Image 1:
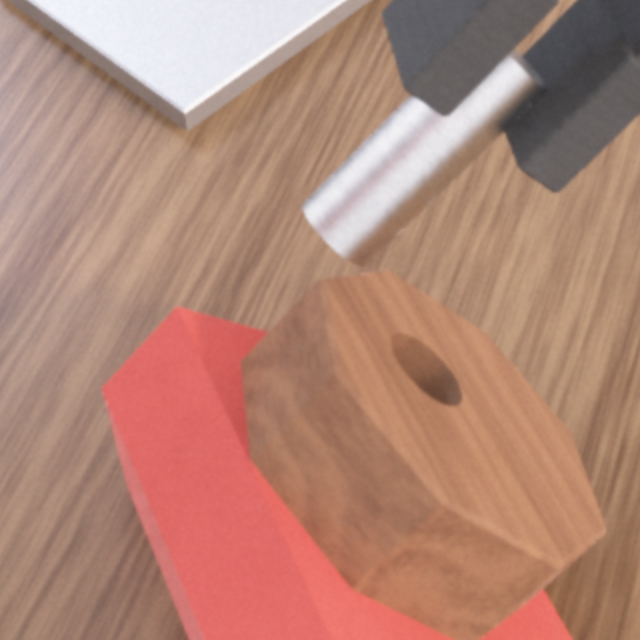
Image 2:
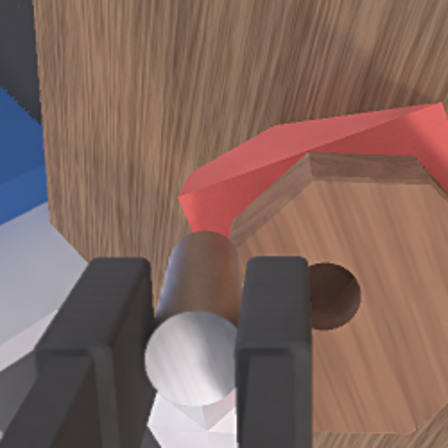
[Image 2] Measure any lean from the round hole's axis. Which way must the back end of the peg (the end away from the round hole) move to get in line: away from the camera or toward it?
Away from the camera
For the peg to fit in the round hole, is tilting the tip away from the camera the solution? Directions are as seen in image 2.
No
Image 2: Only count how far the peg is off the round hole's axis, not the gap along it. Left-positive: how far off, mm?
23 mm
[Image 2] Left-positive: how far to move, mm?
-23 mm
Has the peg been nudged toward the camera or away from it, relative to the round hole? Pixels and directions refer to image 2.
Toward it
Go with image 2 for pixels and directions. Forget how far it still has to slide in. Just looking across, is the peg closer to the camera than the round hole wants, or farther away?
closer
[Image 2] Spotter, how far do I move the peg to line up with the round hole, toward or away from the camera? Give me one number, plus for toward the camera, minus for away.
-8 mm
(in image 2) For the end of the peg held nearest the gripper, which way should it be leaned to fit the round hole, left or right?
left
